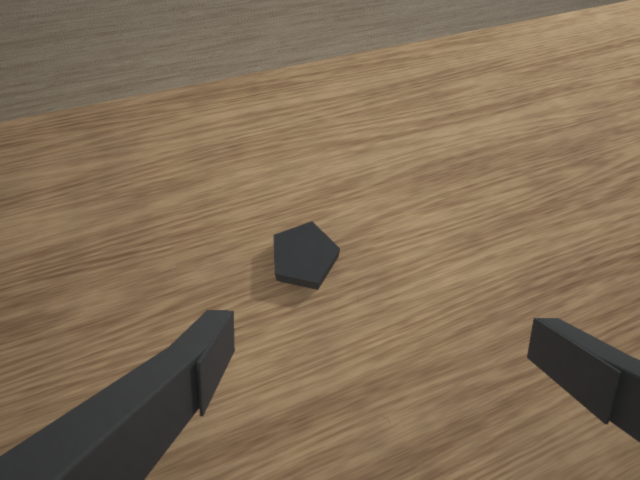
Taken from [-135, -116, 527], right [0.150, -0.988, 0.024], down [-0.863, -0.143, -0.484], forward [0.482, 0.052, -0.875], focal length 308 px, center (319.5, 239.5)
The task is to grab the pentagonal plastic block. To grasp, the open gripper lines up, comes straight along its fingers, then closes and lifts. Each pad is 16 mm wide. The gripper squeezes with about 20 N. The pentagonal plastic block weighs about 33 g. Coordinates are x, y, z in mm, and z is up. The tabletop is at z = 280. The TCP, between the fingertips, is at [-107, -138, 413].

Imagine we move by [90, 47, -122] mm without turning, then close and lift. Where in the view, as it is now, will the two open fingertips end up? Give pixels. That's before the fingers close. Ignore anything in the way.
[241, 248] and [366, 251]

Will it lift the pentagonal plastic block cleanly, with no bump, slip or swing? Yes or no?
Yes
